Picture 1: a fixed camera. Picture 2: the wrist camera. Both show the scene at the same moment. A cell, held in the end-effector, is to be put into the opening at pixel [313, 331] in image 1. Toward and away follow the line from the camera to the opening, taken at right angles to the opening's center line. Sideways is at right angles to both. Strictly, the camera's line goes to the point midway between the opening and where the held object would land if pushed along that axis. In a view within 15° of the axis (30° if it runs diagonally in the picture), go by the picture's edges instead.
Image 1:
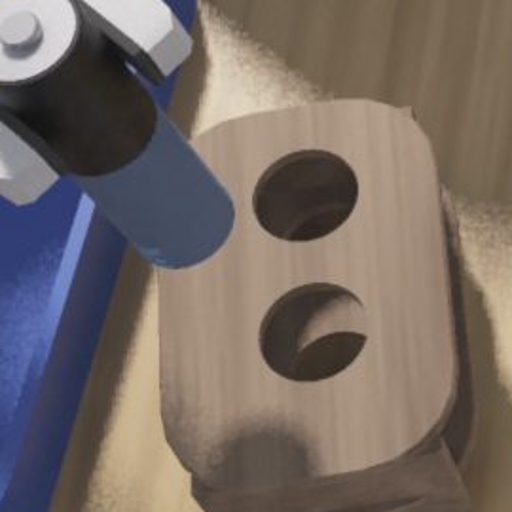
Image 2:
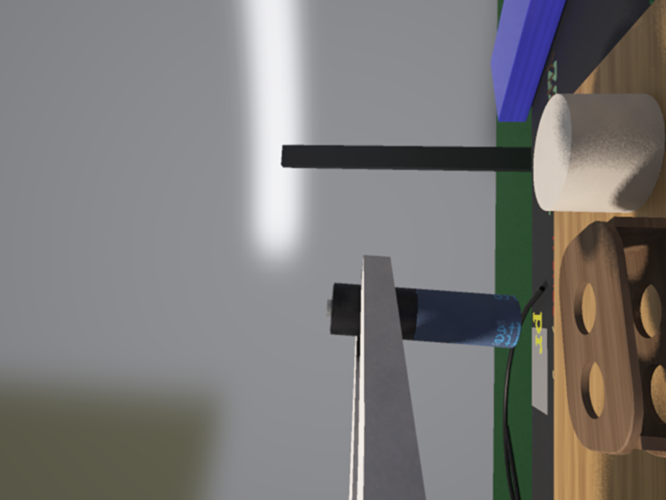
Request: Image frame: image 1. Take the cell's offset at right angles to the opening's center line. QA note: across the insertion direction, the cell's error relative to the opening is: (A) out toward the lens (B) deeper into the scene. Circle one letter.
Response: B
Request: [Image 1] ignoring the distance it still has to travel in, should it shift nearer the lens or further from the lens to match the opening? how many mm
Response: nearer the lens, 11.7 mm
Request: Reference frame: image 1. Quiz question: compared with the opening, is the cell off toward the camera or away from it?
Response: Away from it
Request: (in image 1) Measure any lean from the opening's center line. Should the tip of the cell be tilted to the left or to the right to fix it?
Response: The tip should be tilted to the left.
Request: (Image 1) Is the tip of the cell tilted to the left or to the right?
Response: The tip is tilted to the right.
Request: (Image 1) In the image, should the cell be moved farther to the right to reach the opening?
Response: Yes
